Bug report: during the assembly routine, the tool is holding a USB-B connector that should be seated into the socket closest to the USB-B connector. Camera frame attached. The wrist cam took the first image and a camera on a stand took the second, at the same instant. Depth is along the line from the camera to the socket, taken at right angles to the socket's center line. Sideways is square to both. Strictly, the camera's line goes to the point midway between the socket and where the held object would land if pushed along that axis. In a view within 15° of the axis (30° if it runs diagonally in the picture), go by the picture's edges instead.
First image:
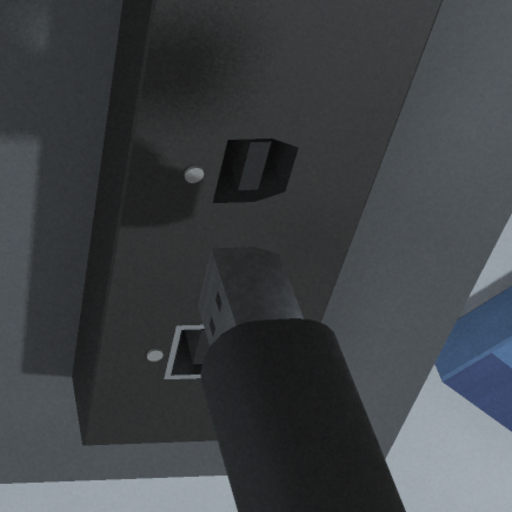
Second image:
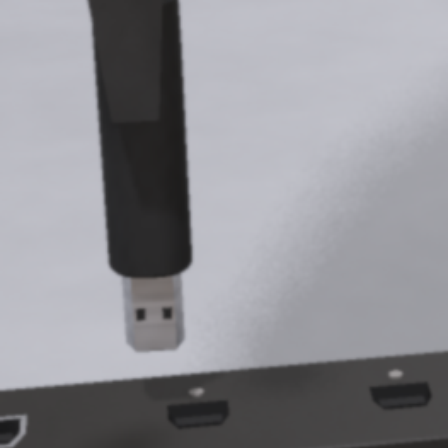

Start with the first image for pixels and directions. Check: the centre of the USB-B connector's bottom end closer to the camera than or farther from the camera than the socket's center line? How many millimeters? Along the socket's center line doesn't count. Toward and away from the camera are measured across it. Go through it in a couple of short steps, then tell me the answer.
The first image: leading end at (238, 274), socket at (255, 171)
The second image: leading end at (155, 340), socket at (198, 414)
Let g be the gap along the axis, d the offset away from the first image's camera, and s the offset to the right in the first image
s ≈ -4.8 mm
In the first image it looks 9.4 mm out along the axis: 0.67 g + 0.74 d + 0.02 s = 9.4
In the second image it looks 10.8 mm out along the axis: 0.9 g - 0.18 d - 0.4 s = 10.8
Solving: g = 10.5 mm, d = 3.3 mm
=> 3.3 mm farther

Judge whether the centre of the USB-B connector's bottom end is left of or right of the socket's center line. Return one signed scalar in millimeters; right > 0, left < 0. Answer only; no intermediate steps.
-4.8

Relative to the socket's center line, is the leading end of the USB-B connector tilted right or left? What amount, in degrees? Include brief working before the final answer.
Leading end at (238, 274)
30 mm back along its center line: (316, 504)
If it were straight, that would be at (306, 510)
The difference has a component of 11.3 px right
At about 11.8 px/mm, that's 11.3 / 11.8 = 1.0 mm
Its tail end leans asin(1.0 / 30) = 2° that way, so its leading end points left
=> 2° left

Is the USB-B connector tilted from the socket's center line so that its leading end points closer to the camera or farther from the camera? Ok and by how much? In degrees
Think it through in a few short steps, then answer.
Leading end at (238, 274)
30 mm back along its center line: (316, 504)
If it were straight, that would be at (306, 510)
The difference has a component of 3.4 px closer to the camera
At about 5.98 px/mm, that's 3.4 / 5.98 = 0.6 mm
Its tail end leans asin(0.6 / 30) = 1° that way, so its leading end points farther from the camera
=> 1° farther
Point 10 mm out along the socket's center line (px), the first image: (276, 234)
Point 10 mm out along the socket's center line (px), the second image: (193, 349)
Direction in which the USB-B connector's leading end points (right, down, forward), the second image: [-0.03, 0.90, 0.44]
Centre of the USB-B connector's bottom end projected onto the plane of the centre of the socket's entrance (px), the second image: (162, 408)
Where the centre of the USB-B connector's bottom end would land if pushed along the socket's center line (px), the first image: (218, 208)
